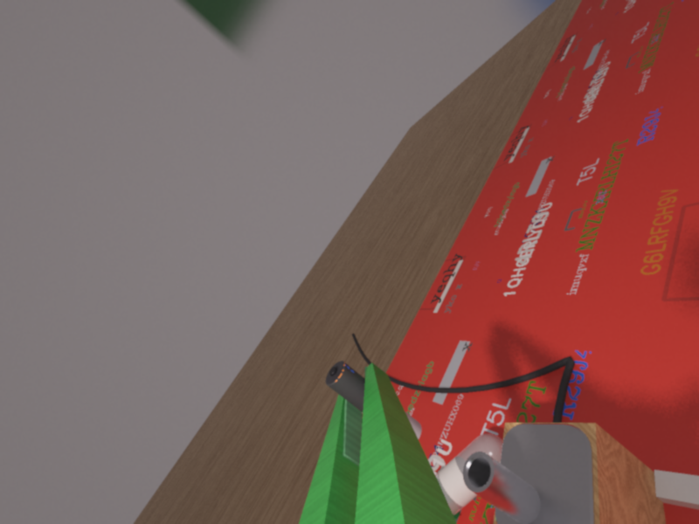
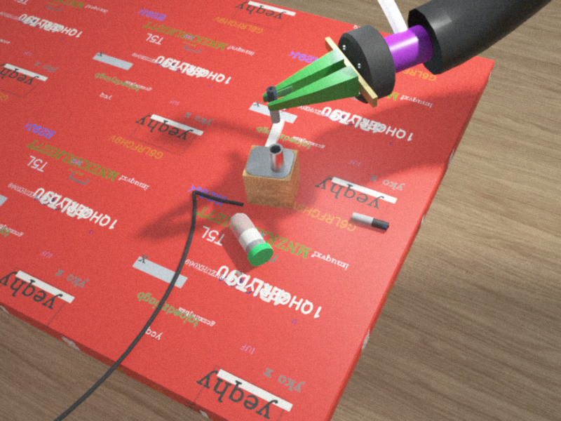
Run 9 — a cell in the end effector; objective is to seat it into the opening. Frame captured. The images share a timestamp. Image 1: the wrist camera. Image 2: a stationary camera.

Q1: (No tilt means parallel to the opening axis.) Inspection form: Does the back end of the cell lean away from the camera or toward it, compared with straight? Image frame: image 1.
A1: The back end leans 2° toward the camera.
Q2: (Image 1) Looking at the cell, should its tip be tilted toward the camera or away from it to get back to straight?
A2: toward
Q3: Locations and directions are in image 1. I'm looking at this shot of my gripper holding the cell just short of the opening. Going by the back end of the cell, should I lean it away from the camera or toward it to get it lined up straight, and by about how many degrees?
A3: Away from the camera, 2°
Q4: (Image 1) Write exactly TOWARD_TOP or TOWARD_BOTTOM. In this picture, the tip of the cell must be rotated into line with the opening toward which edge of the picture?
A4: TOWARD_TOP
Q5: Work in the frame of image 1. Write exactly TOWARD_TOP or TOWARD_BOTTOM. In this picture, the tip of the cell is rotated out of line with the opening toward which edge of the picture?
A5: TOWARD_BOTTOM
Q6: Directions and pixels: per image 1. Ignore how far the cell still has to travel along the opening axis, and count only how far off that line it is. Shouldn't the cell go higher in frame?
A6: Yes
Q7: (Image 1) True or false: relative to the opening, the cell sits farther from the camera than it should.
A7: False
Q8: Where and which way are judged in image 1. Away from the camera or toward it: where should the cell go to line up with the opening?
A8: Away from it
